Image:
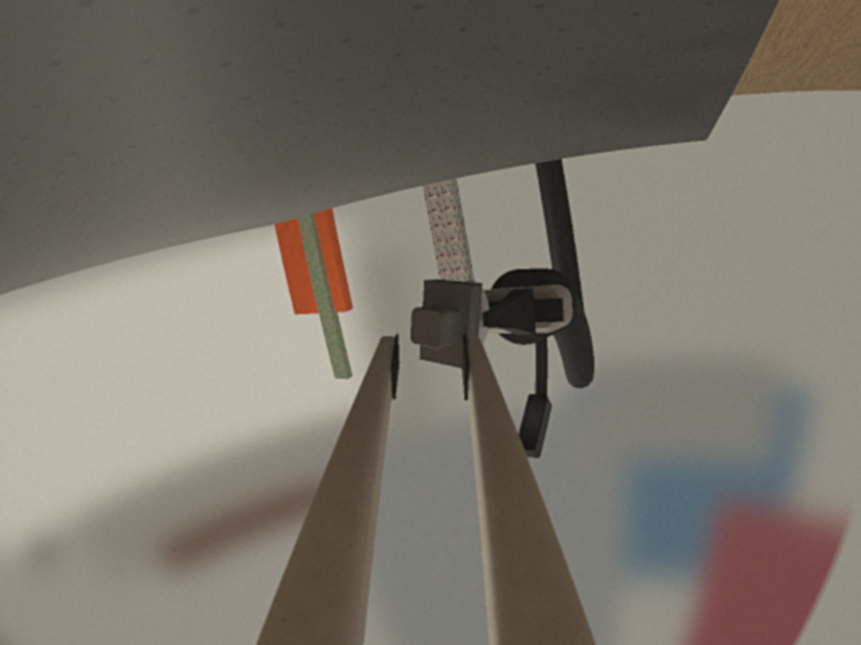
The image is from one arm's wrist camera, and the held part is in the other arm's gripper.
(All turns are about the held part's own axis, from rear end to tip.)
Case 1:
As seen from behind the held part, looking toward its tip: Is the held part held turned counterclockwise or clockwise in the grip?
Counterclockwise
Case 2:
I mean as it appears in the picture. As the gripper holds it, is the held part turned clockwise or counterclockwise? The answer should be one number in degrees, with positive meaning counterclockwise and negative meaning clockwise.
-9.9
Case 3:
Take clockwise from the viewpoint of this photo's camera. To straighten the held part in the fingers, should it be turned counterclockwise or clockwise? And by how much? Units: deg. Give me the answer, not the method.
Counterclockwise, 9.9 degrees
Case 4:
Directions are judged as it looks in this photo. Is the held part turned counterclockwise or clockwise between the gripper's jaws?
Clockwise
